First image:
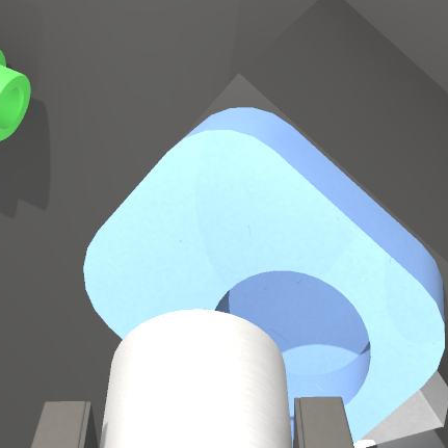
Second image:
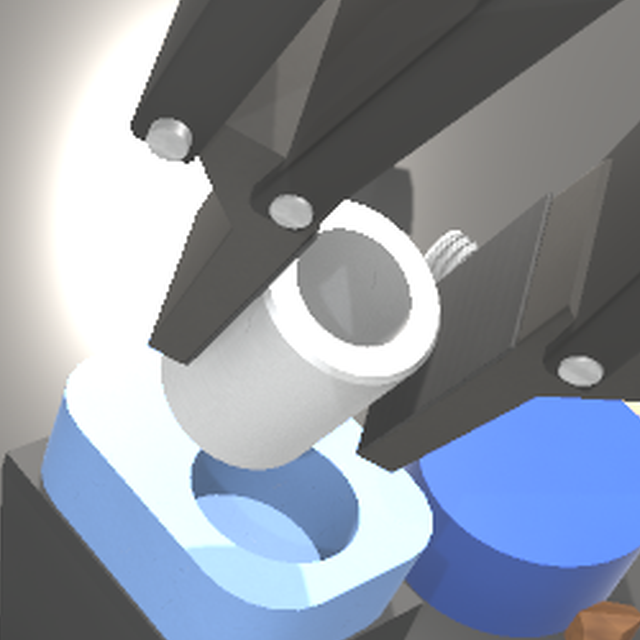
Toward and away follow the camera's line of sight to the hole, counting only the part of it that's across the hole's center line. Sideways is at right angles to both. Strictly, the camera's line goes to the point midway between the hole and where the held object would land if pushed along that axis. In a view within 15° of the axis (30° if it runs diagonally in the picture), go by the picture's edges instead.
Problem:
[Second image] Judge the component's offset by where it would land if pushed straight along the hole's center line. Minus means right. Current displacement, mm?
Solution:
11 mm

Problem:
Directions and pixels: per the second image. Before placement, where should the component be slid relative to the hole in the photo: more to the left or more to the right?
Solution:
It should be slid more to the right.

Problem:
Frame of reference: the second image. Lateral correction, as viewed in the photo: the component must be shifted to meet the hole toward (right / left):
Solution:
Right

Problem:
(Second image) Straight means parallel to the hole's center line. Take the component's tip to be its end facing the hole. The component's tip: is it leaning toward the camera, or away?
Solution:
away

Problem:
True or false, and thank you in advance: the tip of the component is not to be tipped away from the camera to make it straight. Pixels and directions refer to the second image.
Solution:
True

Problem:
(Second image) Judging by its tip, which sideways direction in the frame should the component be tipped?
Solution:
Right

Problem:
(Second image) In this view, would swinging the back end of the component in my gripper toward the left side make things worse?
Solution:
No

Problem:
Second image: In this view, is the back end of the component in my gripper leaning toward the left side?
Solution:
No
